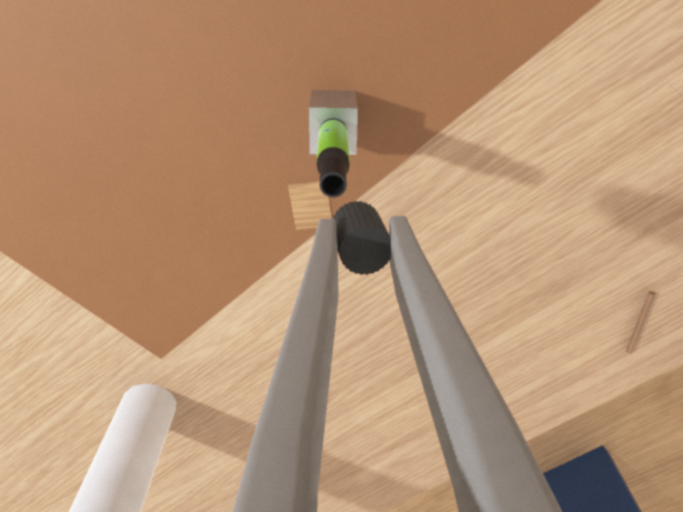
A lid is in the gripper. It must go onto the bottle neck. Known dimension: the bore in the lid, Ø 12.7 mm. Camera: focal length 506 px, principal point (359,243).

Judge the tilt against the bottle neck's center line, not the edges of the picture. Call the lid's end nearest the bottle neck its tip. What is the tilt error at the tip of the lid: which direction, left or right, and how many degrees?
Left, 7°

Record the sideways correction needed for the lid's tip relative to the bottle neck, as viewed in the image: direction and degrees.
Right, 7°

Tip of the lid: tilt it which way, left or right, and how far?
7° to the right

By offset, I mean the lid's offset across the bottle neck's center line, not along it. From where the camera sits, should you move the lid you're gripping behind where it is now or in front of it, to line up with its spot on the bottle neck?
In front

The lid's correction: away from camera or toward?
Toward the camera.

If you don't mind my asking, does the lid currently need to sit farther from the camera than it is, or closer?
closer

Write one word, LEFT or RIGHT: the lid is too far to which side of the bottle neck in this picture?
RIGHT

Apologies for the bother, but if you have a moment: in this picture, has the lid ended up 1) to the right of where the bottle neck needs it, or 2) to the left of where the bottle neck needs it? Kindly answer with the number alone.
1

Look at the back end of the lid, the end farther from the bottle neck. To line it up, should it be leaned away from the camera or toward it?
Away
